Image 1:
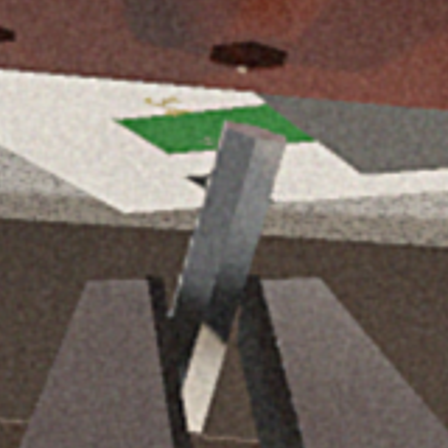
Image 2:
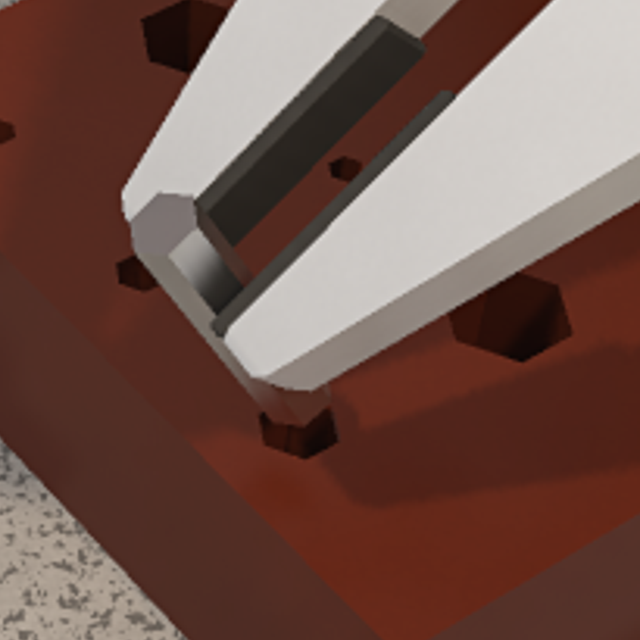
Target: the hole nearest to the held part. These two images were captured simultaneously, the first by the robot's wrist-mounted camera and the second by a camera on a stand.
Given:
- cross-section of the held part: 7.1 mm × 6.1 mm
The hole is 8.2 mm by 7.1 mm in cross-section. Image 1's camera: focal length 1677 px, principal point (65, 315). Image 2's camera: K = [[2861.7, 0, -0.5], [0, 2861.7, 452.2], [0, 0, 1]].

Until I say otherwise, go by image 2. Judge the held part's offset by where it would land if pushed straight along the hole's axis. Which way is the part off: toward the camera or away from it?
Toward the camera, 2.4 mm.
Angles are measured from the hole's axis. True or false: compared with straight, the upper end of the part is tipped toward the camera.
True
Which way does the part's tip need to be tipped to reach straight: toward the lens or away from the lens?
Toward the lens, by 14°.
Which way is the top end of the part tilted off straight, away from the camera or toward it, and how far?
Toward the camera, 14 degrees
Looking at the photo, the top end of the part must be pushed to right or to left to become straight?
right
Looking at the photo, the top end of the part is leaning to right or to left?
left
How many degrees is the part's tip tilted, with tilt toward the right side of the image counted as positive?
27°
